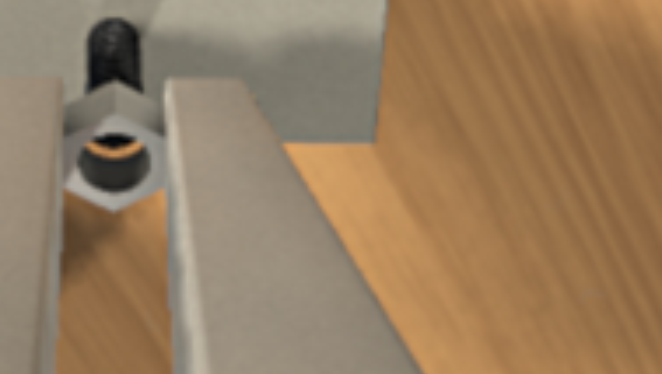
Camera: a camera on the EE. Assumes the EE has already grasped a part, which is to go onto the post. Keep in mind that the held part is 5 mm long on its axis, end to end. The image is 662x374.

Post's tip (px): [114, 126]
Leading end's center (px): [114, 127]
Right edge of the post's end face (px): [144, 126]
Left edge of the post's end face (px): [84, 126]
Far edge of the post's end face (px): [114, 151]
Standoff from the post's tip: 0 mm
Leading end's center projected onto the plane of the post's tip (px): [114, 126]

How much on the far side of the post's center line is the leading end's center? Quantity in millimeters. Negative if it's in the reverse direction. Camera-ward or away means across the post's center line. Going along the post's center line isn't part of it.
0

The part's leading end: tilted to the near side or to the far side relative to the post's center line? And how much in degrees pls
0°

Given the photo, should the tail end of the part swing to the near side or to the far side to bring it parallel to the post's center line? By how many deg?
0°
